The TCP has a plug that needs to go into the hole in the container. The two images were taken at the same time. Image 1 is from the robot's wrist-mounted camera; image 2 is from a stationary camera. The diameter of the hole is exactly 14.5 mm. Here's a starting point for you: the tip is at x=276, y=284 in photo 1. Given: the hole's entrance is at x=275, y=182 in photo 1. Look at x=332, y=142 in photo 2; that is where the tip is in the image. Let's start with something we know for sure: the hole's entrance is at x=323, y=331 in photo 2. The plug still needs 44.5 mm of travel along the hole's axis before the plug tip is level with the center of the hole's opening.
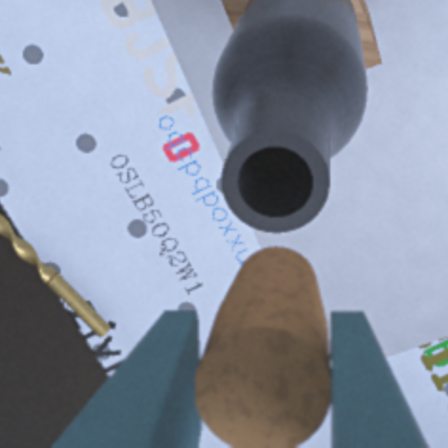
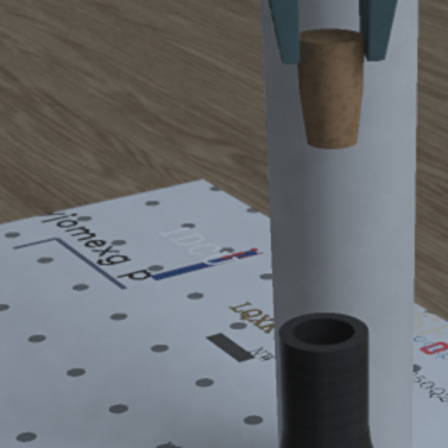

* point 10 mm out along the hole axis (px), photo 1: x=271, y=204
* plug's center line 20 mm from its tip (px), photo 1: x=265, y=371
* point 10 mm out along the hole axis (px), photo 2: x=323, y=292
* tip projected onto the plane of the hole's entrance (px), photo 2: x=335, y=323
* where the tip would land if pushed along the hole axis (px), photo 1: x=291, y=161

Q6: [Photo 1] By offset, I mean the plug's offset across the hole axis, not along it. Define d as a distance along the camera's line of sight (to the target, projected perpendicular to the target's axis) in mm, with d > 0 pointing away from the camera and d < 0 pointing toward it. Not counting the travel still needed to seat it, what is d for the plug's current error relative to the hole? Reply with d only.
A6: -4.6

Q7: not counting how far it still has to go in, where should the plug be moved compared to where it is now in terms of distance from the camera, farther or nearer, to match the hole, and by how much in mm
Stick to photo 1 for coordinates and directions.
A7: farther, 4.6 mm

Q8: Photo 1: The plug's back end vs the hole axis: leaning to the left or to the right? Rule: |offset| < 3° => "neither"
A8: neither

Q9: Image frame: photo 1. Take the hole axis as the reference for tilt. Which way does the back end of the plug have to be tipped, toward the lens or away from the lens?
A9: Away from the lens
